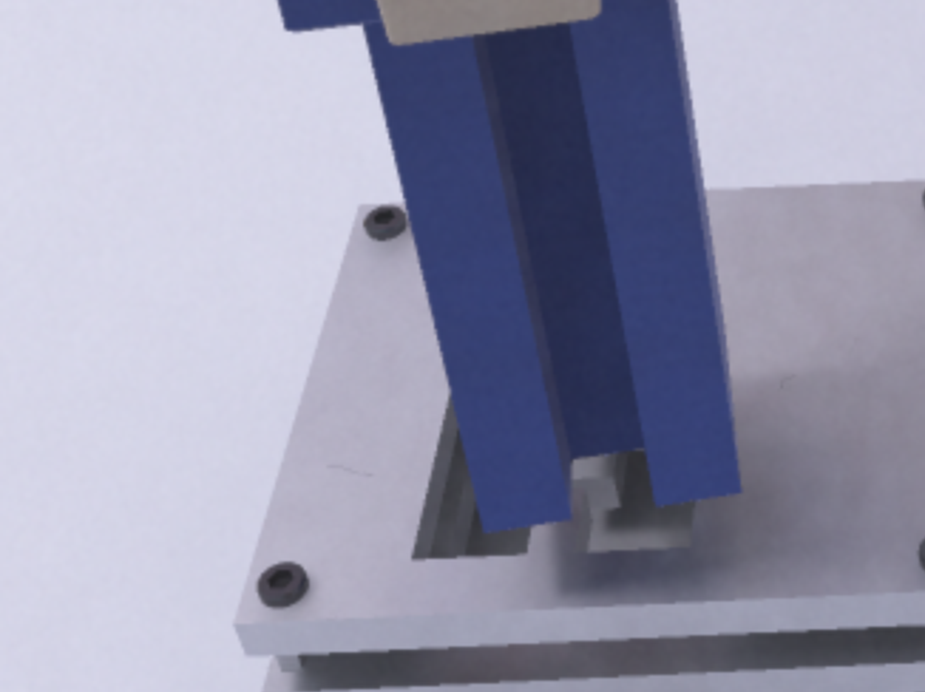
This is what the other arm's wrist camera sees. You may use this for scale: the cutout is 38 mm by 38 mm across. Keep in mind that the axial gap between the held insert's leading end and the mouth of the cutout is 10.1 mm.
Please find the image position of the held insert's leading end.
(612, 432)
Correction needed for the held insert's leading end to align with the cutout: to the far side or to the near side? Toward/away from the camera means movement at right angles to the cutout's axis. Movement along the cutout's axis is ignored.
Far side
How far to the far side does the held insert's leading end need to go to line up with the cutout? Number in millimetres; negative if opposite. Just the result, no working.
+9
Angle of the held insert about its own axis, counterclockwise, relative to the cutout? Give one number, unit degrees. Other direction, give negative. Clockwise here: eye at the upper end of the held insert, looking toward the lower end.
+9
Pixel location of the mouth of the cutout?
(568, 447)
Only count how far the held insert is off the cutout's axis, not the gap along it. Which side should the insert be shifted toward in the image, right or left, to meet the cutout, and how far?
Left, 6 mm
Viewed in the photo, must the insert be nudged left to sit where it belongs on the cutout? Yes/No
Yes
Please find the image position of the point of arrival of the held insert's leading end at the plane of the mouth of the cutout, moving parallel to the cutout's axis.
(622, 480)
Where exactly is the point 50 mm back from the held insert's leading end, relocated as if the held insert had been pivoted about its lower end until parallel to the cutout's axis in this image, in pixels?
(553, 161)
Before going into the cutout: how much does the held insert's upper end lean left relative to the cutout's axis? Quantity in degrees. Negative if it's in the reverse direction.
-1
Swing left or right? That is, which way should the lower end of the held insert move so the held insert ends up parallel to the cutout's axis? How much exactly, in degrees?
Right, 1°
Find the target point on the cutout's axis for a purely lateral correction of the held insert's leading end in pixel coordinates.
(557, 399)
